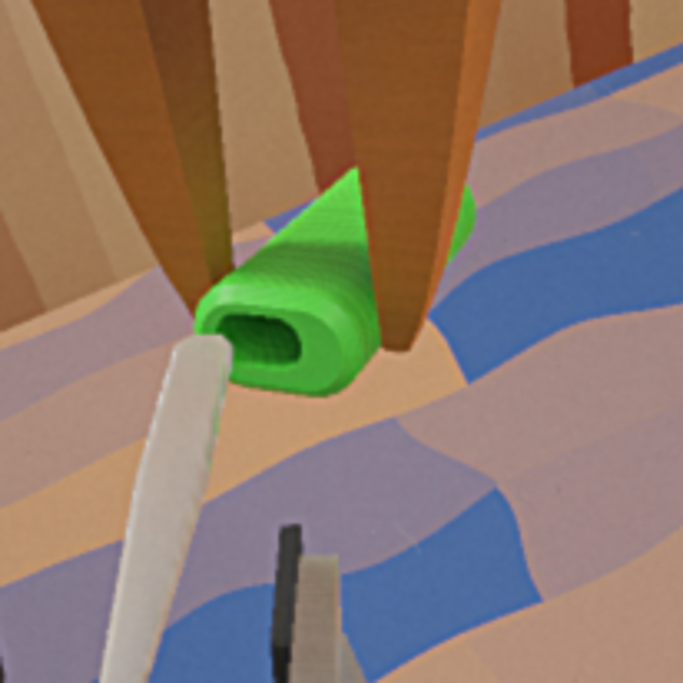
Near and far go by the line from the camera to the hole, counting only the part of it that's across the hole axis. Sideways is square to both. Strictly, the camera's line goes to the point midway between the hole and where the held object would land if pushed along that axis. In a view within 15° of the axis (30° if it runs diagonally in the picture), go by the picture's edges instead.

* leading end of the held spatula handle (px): [206, 340]
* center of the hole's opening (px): [258, 341]
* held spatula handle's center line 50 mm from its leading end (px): [164, 511]
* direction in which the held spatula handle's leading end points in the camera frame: [0.01, -0.49, 0.87]
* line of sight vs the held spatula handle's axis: 24°
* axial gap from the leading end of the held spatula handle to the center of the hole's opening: 8.8 mm

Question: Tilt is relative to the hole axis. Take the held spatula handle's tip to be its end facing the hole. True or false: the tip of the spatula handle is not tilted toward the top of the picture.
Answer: False

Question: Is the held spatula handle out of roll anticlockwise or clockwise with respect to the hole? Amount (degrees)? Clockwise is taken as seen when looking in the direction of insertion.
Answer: 0°

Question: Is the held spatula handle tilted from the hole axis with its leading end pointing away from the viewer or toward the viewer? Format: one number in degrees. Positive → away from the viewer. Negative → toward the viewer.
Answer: 16

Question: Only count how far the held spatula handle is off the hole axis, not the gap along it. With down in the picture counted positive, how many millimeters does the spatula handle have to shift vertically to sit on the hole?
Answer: 5.6 mm

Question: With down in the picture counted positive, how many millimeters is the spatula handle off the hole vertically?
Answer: -5.6 mm
